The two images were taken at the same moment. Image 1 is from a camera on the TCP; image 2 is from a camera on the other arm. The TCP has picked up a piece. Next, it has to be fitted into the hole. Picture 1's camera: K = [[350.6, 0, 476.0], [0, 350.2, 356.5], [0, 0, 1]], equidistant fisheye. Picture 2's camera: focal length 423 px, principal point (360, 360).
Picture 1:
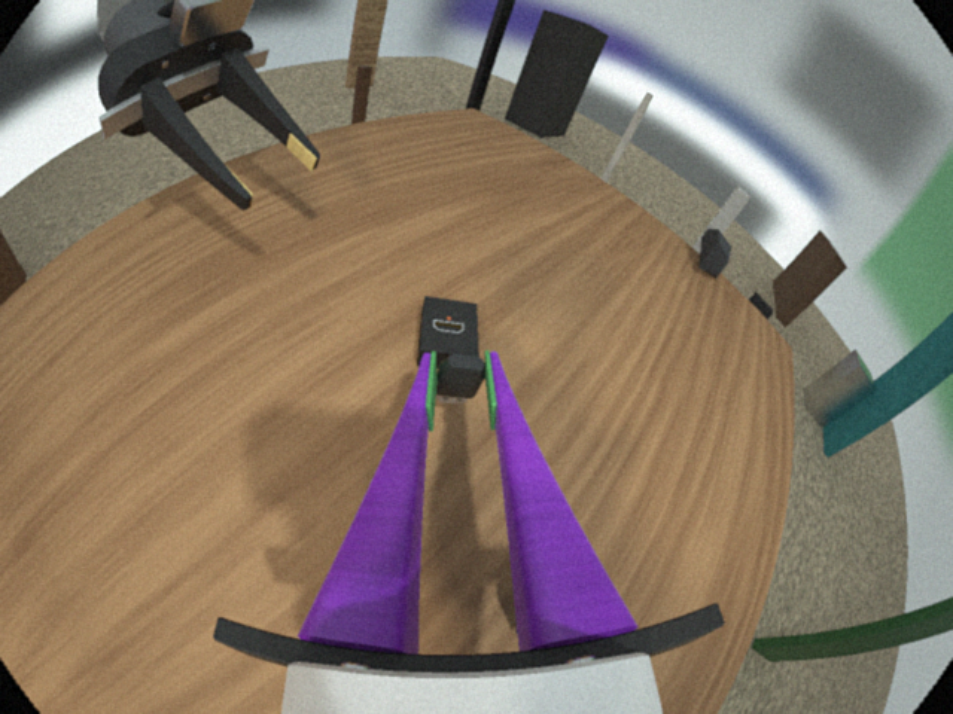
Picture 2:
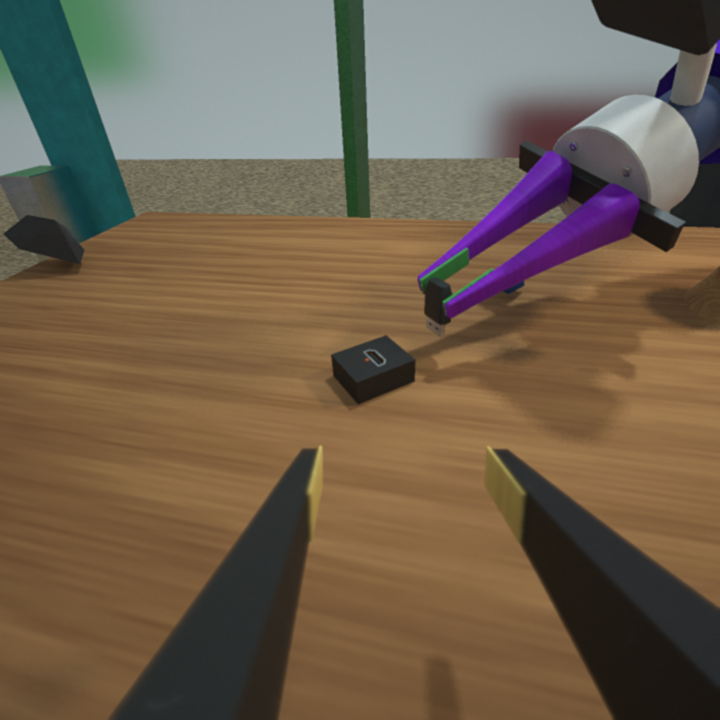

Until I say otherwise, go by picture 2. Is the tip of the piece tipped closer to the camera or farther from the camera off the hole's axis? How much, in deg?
0°
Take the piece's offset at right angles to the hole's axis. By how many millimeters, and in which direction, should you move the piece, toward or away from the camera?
25.4 mm toward the camera
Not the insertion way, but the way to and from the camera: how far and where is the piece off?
25.4 mm too far from the camera
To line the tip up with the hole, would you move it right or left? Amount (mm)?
33.5 mm left
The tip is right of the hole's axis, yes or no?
Yes
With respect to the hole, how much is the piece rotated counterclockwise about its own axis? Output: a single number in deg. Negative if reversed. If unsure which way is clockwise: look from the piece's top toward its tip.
0
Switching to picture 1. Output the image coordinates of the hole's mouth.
(448, 326)
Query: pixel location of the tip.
(450, 398)
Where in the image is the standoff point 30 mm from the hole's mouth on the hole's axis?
(461, 286)
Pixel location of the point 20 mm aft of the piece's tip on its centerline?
(460, 376)
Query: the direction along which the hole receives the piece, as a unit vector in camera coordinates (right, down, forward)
[-0.25, 0.54, 0.80]
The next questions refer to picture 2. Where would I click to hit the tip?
(436, 331)
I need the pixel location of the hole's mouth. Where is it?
(375, 357)
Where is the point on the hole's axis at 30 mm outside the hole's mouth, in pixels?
(374, 308)
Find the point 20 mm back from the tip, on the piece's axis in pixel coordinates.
(438, 300)
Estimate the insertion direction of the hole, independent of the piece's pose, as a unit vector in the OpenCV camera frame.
[0.05, 0.81, 0.58]
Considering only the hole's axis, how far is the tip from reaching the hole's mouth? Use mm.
1.3 mm
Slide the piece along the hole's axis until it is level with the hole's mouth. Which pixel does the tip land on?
(436, 333)
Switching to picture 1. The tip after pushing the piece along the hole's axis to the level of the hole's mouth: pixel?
(450, 400)
